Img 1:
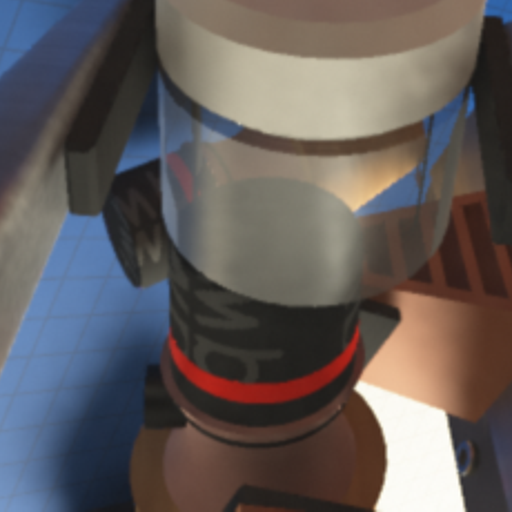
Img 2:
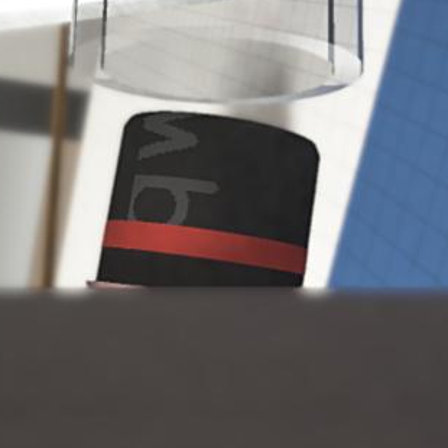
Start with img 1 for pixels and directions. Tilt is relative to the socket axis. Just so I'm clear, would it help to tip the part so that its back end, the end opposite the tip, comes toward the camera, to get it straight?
No

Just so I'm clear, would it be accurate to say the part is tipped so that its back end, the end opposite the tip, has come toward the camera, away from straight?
Yes

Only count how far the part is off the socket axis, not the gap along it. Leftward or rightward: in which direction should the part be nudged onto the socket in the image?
Rightward

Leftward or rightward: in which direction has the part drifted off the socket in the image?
Leftward
